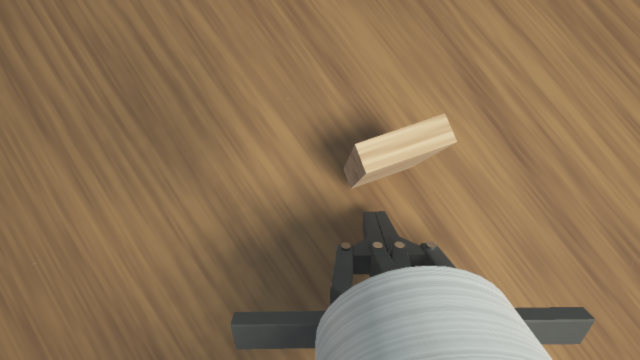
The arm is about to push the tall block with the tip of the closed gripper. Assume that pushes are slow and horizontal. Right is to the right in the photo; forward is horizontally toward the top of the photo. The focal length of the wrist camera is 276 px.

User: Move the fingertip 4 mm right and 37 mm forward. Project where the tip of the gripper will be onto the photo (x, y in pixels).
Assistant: (378, 158)

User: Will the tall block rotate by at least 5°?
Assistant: Yes.
